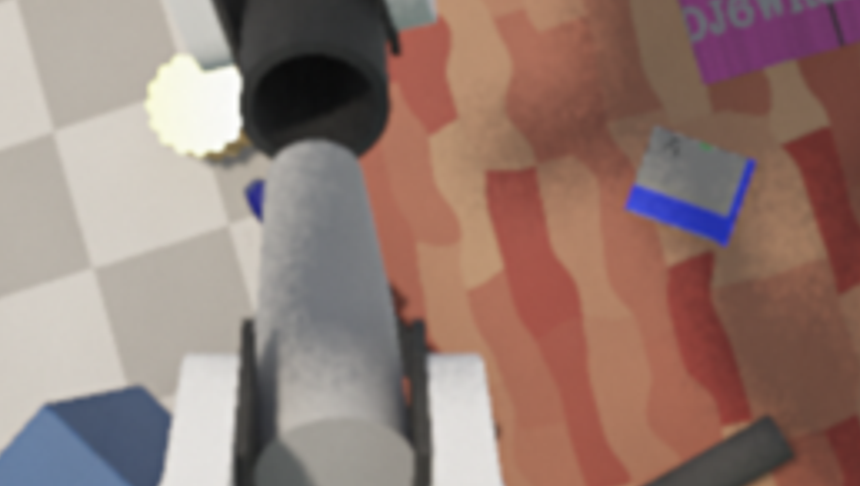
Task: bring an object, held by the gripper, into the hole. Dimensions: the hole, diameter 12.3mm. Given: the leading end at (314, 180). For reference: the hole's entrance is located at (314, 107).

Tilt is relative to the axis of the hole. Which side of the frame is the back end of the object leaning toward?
Right
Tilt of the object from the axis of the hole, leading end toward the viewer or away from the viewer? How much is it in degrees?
Toward, 2.2°
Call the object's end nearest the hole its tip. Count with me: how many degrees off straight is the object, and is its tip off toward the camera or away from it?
2.2 degrees, toward the camera.
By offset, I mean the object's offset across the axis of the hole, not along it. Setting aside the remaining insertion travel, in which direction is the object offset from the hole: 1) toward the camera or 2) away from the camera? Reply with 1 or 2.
2
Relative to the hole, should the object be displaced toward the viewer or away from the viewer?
Toward the viewer
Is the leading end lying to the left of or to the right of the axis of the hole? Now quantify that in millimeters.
Right, 0.1 mm
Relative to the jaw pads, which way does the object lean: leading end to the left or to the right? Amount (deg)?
Left, 3.2°
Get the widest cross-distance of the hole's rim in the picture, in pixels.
128 px
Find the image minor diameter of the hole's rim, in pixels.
107 px
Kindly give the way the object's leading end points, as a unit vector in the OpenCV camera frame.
[-0.09, -0.59, 0.80]
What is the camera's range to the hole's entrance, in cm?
15.7 cm
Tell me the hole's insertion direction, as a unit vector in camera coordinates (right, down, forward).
[-0.05, -0.56, 0.82]
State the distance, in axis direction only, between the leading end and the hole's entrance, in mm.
10.0 mm
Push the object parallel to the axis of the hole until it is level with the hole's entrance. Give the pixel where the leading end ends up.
(315, 121)
